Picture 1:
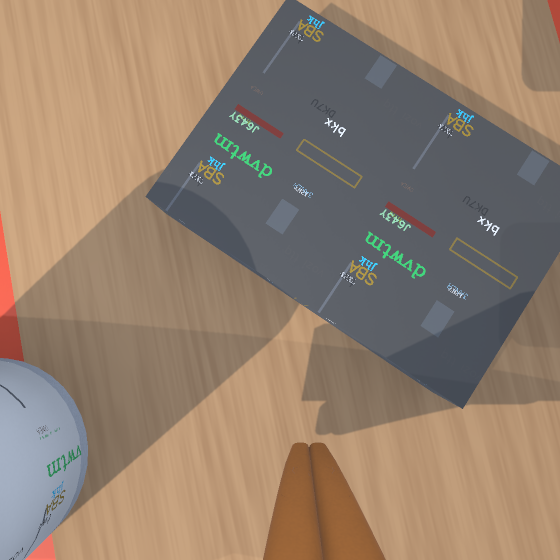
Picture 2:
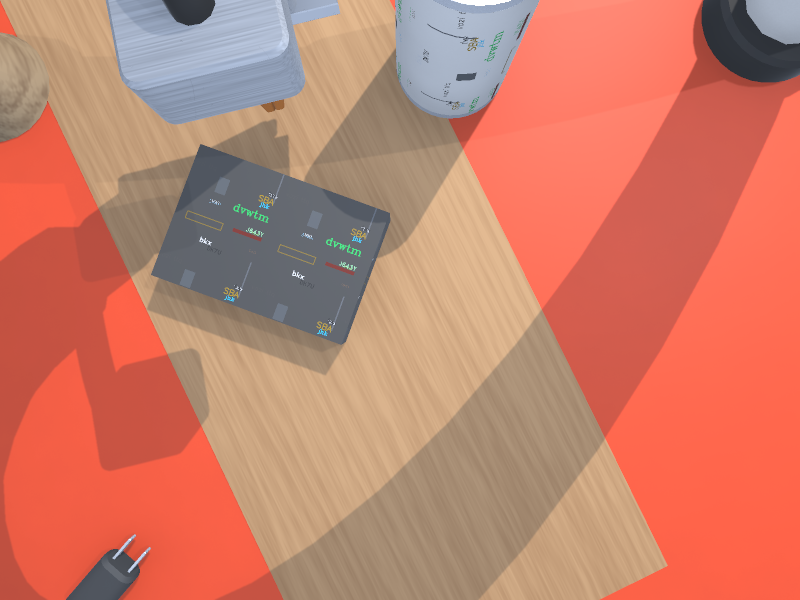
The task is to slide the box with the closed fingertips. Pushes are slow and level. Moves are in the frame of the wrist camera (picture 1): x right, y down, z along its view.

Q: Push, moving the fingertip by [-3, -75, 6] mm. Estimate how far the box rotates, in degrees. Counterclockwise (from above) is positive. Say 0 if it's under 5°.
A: -15

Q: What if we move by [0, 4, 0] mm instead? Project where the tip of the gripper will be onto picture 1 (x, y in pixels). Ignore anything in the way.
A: [308, 466]

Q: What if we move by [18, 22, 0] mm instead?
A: [360, 515]

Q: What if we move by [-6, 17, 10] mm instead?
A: [290, 484]

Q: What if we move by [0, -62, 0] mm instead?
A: [308, 276]

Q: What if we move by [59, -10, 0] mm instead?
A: [476, 424]
